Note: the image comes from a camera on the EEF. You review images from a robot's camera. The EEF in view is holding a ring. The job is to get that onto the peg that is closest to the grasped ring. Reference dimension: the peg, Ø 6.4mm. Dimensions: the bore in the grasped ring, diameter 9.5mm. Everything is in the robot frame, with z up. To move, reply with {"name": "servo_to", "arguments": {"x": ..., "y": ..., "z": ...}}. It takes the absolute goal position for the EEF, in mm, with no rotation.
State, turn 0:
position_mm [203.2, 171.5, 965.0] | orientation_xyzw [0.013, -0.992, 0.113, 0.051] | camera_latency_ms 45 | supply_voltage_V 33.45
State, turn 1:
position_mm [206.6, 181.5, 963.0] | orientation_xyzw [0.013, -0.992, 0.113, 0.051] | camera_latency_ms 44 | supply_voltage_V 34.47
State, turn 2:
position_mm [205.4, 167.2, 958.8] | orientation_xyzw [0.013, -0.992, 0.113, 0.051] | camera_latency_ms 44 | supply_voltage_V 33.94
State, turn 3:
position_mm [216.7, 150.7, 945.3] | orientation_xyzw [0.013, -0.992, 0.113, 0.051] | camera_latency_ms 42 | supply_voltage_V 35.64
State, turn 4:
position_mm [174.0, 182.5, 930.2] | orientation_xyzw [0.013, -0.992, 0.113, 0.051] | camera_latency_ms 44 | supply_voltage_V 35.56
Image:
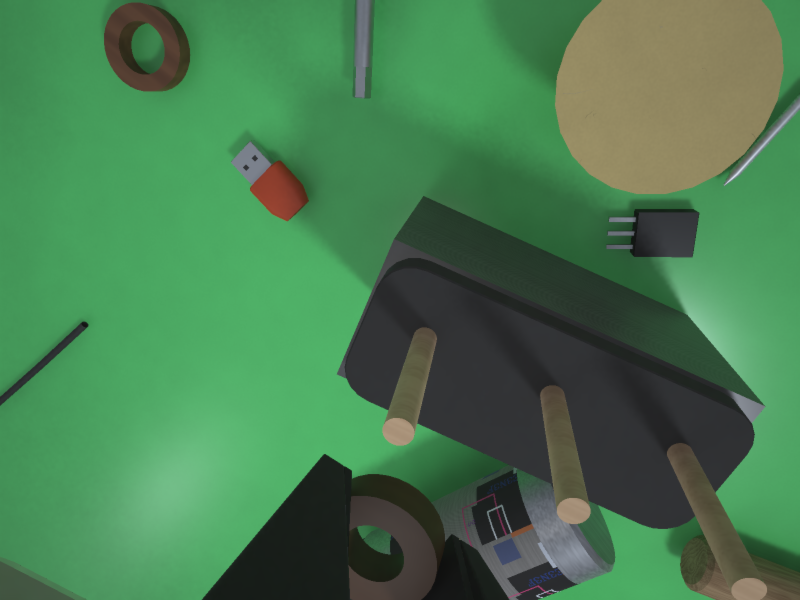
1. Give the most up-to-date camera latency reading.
44 ms

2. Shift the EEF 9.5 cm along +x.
{"name": "servo_to", "arguments": {"x": 269.0, "y": 182.5, "z": 930.2}}
